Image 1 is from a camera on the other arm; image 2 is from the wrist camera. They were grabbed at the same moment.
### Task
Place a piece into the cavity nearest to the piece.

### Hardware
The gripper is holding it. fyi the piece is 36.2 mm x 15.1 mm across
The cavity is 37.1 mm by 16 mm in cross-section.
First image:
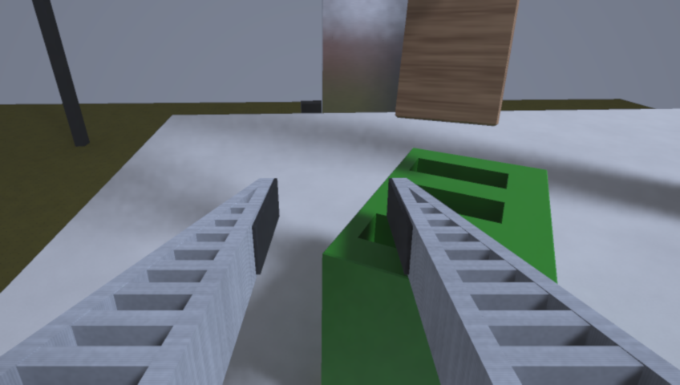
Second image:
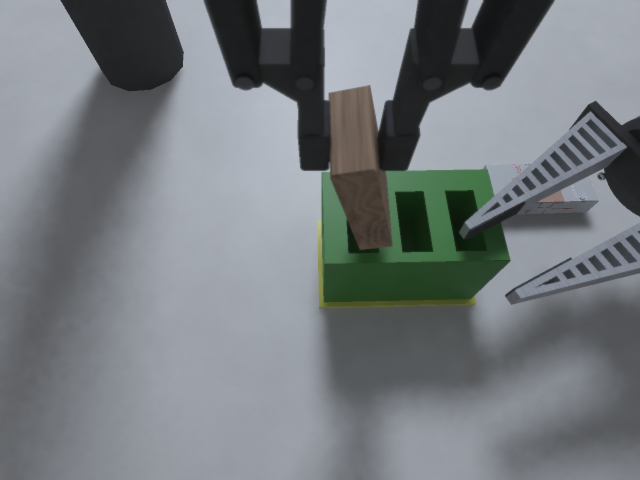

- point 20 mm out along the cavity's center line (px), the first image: (467, 124)
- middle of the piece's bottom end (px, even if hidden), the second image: (374, 213)
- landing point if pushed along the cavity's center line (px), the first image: (438, 171)
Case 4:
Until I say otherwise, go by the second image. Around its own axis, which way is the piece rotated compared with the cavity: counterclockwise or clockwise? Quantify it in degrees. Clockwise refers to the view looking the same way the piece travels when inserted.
clockwise, 1 degree
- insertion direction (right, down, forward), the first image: [-0.02, 0.90, 0.44]
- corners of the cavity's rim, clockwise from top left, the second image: (344, 192), (373, 192), (379, 252), (348, 253)
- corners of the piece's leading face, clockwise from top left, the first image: (397, 117), (406, 118), (495, 125), (493, 126)
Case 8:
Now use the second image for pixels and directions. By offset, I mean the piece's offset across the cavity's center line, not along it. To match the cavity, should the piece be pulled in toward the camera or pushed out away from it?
Pushed out
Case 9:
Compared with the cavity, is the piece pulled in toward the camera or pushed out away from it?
Pulled in
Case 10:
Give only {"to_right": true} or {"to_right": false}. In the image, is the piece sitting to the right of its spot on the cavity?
{"to_right": true}
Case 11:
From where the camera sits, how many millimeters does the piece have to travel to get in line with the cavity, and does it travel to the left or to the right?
5.4 mm, to the left
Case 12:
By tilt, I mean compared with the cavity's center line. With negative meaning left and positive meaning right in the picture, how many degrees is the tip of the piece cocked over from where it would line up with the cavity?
13°
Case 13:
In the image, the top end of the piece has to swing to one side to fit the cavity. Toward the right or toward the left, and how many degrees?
Toward the right, 13°
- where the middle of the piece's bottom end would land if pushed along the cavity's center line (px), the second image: (369, 233)
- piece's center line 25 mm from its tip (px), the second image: (366, 187)
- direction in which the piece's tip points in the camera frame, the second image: [0.24, 0.39, 0.89]
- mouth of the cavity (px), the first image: (458, 172)
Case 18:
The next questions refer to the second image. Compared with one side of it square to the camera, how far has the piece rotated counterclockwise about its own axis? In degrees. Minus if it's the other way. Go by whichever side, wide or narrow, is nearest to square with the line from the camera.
-10
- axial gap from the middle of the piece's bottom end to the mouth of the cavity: 20.7 mm
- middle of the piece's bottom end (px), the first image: (446, 121)
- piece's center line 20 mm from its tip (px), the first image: (453, 67)
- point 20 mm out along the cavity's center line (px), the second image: (365, 201)
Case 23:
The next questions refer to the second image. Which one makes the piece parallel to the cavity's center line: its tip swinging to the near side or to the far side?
near side
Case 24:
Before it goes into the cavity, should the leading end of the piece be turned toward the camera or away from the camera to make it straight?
toward
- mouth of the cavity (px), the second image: (361, 221)
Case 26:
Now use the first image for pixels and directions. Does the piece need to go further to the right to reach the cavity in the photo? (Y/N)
Y
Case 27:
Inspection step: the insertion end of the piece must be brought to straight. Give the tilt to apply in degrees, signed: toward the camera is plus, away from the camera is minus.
-14°
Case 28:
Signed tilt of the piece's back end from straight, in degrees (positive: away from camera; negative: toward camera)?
+14°
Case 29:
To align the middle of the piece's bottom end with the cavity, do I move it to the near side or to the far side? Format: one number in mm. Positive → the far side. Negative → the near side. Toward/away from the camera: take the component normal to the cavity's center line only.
2.8
